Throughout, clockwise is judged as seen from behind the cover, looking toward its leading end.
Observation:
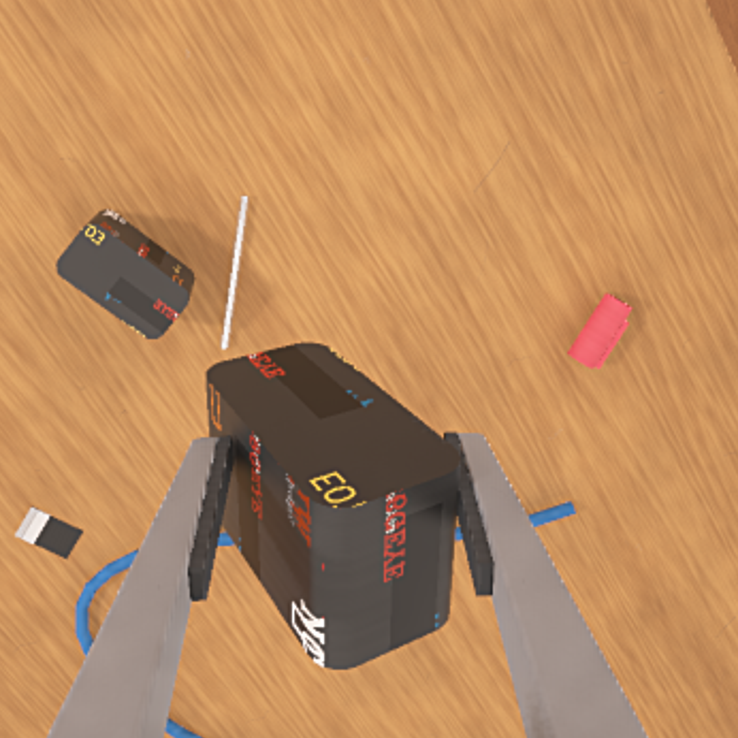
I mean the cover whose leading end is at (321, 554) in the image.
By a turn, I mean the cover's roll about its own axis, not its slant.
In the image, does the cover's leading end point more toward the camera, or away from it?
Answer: Away

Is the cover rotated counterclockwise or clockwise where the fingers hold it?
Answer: Counterclockwise
